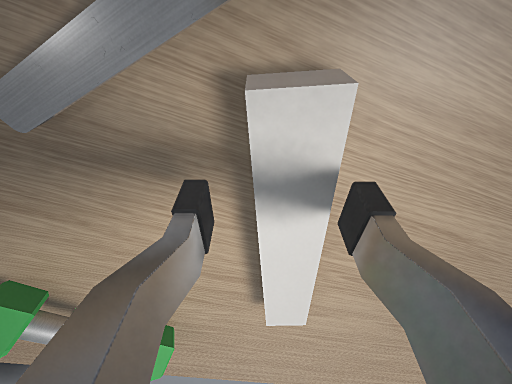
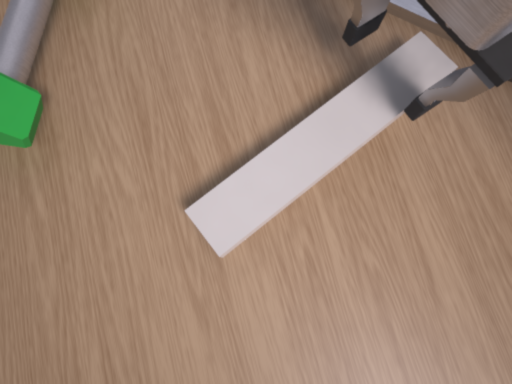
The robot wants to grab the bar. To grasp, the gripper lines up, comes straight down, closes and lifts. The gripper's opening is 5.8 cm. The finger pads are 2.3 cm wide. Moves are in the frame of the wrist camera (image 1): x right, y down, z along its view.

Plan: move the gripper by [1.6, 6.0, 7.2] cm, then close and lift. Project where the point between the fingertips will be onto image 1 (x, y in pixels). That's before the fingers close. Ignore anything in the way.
[289, 276]

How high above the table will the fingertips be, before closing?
1.4 cm

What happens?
It's held firmly, and lifts cleanly.
